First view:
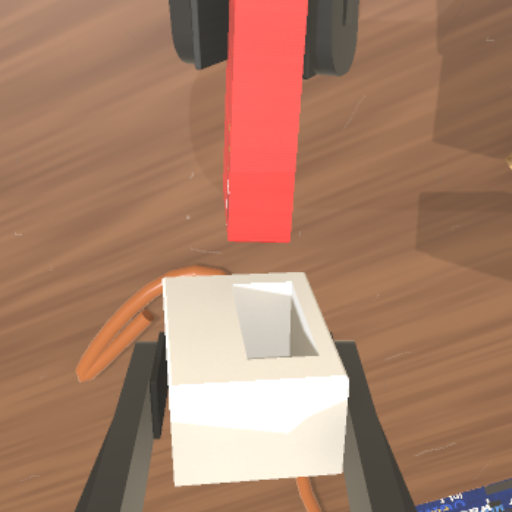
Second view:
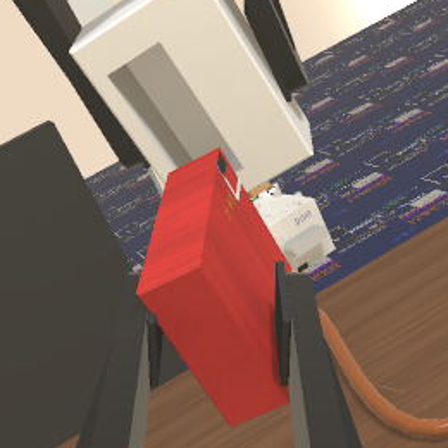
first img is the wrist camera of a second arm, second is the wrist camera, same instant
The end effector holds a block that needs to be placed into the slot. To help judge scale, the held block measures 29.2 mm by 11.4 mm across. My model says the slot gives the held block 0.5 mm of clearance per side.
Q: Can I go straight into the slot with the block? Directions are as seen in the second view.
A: Not yet. Turn the block 3° anticlockwise, as seen from its rear end. Move the block 13 mm to the left and 14 mm toward the viewer. Then slide it straight in.
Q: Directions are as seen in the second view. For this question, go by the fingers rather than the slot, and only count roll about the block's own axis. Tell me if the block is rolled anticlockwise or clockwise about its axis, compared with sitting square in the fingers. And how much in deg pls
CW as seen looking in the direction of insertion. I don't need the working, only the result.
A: Anticlockwise, 30°
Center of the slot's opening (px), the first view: (271, 317)
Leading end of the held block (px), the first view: (253, 215)
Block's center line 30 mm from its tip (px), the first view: (261, 52)
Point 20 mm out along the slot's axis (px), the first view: (273, 214)
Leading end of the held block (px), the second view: (231, 220)
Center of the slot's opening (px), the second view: (177, 123)
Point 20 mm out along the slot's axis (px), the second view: (170, 160)
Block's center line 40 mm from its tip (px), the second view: (218, 330)
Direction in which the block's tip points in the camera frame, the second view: [0.03, -0.55, 0.84]
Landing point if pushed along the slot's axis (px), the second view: (232, 194)
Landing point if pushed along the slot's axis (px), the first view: (253, 275)
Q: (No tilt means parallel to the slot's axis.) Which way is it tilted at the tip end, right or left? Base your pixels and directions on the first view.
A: left
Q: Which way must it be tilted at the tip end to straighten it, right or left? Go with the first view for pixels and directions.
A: right
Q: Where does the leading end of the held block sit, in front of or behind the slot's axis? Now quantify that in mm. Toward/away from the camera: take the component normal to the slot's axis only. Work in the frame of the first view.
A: Behind, 18 mm
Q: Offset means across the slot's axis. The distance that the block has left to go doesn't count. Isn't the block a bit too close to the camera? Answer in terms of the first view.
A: No
